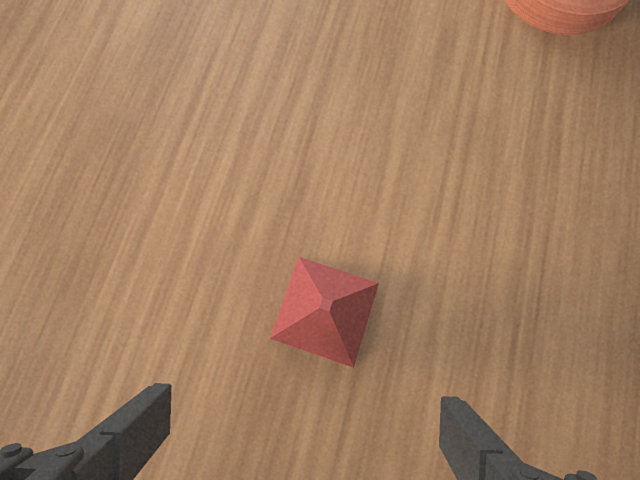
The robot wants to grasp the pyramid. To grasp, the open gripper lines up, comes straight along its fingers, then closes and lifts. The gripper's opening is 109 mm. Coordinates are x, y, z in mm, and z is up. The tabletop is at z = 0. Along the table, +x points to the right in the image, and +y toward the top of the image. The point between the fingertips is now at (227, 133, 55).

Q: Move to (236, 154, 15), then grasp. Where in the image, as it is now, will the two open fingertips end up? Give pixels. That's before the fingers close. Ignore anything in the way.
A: (223, 351) and (432, 360)

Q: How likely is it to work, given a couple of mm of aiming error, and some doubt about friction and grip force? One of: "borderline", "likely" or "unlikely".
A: unlikely
